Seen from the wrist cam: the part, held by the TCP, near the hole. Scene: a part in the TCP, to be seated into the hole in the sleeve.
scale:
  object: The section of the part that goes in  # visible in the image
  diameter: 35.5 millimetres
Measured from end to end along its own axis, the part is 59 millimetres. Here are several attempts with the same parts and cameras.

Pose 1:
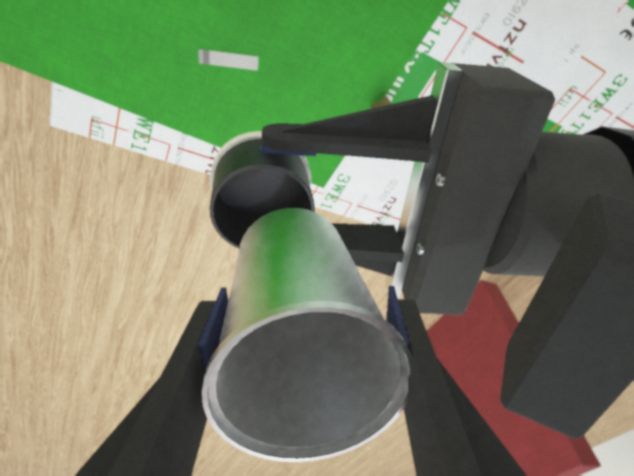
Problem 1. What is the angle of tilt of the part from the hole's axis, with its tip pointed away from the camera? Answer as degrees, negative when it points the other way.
9.3
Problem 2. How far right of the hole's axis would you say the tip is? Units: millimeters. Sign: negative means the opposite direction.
8.8
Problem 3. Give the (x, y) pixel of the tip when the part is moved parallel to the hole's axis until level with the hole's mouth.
[285, 211]
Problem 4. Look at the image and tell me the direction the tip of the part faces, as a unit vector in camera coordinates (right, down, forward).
[-0.13, -0.46, 0.88]

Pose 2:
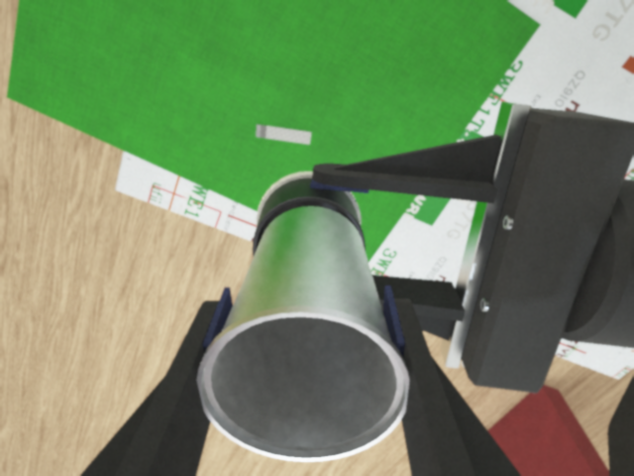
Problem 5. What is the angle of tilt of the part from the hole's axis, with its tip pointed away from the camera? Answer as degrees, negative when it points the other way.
-4.4
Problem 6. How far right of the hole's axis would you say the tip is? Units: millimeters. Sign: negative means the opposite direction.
0.9
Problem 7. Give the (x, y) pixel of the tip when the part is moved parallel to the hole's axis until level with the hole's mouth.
[311, 242]
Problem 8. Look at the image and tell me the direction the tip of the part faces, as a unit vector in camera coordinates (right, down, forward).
[0.02, -0.48, 0.88]
